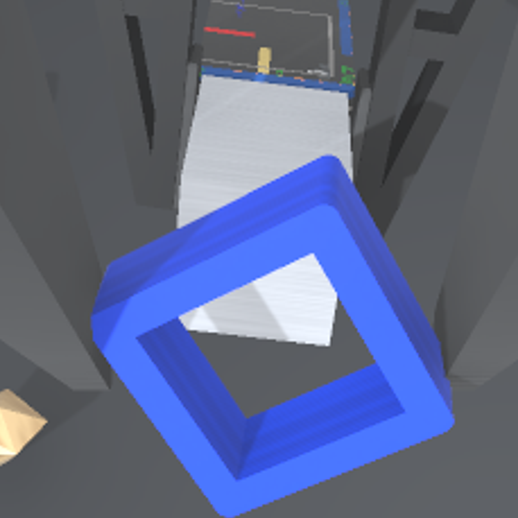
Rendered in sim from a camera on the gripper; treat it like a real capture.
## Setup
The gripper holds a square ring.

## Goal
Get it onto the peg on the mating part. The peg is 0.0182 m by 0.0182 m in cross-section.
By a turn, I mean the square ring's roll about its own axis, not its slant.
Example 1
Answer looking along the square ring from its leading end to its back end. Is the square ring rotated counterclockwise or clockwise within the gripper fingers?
clockwise
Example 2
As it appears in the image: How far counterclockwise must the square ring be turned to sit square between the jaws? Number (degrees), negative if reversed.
-29.3
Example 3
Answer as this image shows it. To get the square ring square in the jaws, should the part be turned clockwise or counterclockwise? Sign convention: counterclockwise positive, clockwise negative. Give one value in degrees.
-29.3
